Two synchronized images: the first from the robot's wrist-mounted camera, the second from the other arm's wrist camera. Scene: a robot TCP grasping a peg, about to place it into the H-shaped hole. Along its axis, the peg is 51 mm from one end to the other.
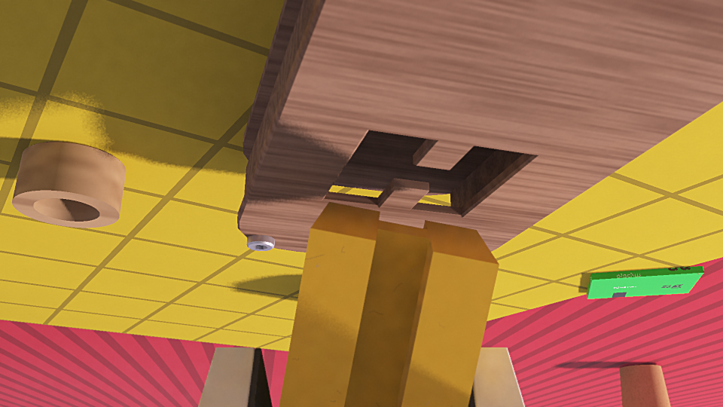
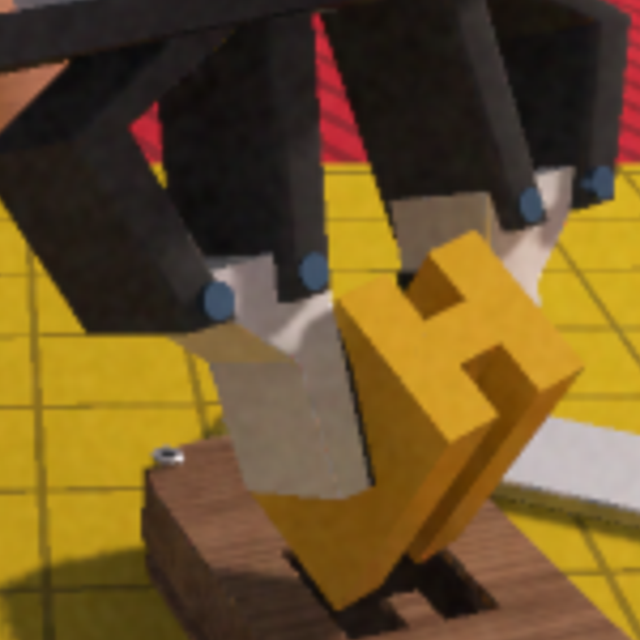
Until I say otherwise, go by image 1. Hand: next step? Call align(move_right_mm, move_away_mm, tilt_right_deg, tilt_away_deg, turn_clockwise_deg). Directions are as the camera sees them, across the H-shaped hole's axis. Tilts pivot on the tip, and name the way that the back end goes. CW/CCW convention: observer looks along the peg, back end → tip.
align(2.9, 5.8, 13, -30, 17)
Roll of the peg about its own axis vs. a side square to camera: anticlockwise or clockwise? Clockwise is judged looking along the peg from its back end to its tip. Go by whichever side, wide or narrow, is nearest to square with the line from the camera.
clockwise
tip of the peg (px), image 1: (403,229)
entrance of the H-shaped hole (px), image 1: (421,180)
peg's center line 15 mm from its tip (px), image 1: (383,331)
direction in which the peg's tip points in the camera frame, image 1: [0.18, -0.97, -0.15]
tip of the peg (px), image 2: (351,512)
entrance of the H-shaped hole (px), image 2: (387,578)
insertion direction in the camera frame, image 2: [-0.05, 0.89, 0.46]
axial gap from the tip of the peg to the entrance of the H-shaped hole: 10.0 mm
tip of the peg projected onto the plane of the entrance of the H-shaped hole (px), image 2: (346,569)
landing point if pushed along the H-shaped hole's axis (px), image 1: (401,164)
